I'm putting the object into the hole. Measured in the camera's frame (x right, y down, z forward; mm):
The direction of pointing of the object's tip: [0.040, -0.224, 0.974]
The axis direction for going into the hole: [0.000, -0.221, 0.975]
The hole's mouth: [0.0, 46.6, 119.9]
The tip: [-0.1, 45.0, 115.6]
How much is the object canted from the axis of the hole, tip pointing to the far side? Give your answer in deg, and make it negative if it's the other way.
0

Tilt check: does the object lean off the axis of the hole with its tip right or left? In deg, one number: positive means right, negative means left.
2

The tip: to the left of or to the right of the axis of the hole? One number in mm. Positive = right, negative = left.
-0.2

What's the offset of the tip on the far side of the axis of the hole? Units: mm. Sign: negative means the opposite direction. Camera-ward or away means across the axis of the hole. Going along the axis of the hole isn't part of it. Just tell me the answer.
-2.6
